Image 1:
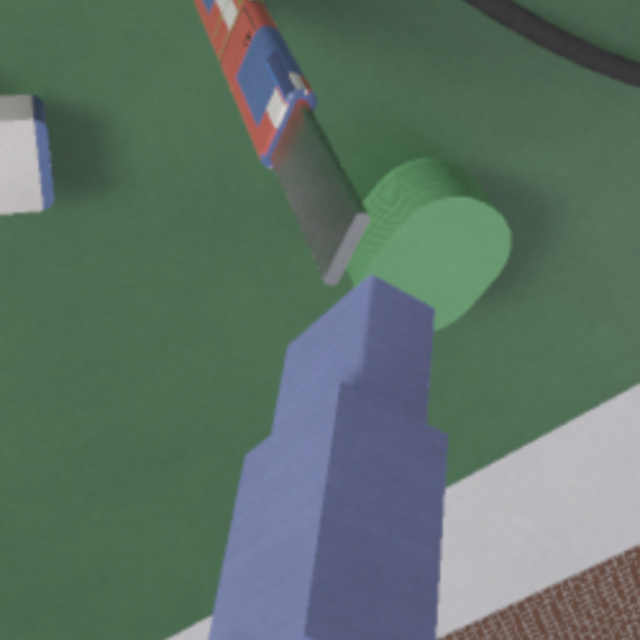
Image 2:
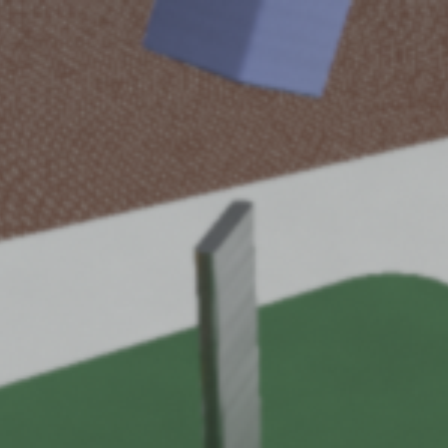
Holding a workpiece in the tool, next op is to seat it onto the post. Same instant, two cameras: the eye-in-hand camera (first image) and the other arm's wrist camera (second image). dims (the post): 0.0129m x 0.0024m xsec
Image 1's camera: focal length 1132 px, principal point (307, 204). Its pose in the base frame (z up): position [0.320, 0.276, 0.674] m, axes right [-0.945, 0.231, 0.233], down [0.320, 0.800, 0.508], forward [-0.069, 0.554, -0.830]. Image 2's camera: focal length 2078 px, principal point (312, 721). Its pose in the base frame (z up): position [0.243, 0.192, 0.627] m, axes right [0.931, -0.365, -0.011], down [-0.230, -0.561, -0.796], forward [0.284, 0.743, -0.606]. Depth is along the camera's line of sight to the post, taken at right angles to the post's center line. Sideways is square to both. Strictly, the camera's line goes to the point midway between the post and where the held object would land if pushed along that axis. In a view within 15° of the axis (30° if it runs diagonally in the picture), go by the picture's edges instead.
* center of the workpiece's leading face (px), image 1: (359, 328)
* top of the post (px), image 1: (346, 249)
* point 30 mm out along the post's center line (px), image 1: (409, 379)
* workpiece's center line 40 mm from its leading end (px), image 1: (322, 602)
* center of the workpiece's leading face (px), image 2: (234, 74)
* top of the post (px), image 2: (224, 225)
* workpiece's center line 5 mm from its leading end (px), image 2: (249, 22)
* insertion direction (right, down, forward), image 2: [0.01, 0.80, 0.61]
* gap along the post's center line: 14 mm
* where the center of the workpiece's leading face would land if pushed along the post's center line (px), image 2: (238, 209)
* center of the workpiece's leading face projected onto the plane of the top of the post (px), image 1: (334, 272)
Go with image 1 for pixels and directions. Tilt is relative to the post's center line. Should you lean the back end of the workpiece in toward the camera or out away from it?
toward
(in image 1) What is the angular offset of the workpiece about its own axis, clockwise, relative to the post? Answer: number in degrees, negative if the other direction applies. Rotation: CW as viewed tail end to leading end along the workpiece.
8
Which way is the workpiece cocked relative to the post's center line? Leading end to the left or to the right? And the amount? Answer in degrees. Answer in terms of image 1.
right, 25°
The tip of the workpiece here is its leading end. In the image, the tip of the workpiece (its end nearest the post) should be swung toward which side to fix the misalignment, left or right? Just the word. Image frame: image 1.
left
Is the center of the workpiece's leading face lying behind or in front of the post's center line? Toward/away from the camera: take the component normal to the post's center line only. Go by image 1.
behind
